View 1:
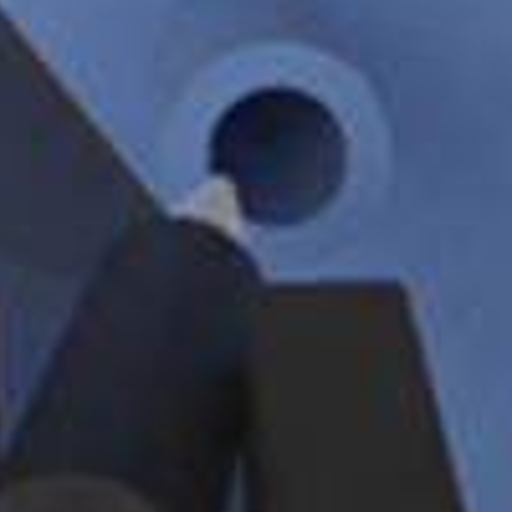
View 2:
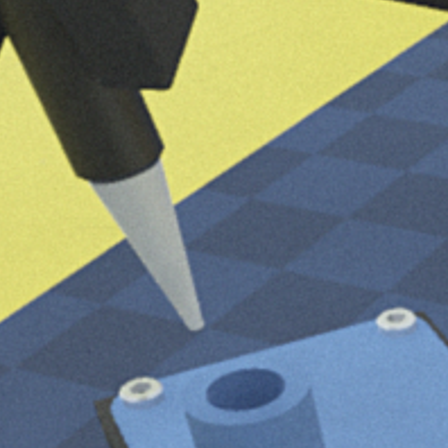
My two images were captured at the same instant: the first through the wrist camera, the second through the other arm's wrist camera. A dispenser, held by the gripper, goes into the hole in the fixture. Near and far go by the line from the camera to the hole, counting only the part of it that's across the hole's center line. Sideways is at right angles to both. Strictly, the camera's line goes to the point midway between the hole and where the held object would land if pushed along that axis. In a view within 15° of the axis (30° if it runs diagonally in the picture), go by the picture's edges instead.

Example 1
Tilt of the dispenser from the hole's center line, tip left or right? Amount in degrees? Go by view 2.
Right, 8°

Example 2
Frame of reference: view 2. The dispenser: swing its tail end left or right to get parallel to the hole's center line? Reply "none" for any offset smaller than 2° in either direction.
Right

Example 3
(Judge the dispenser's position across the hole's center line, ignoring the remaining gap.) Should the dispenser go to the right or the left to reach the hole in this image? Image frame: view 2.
The right

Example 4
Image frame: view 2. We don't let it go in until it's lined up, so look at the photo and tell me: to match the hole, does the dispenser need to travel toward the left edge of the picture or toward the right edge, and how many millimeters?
Toward the right edge, 4 mm

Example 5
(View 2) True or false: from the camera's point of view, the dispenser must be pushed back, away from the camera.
False

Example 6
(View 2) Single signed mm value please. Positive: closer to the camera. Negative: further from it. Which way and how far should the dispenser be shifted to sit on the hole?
3

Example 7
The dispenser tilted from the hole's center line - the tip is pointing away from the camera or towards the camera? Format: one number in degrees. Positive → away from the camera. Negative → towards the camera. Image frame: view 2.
-5
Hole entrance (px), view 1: (277, 156)
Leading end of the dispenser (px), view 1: (220, 190)
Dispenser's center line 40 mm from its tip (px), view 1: (133, 432)
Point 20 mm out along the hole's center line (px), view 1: (302, 248)
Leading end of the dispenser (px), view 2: (196, 326)
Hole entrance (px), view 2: (245, 389)
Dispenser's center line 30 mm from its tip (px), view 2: (90, 95)
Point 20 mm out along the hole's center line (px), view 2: (208, 250)
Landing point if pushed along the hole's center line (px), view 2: (213, 385)
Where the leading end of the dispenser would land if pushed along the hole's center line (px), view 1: (213, 152)
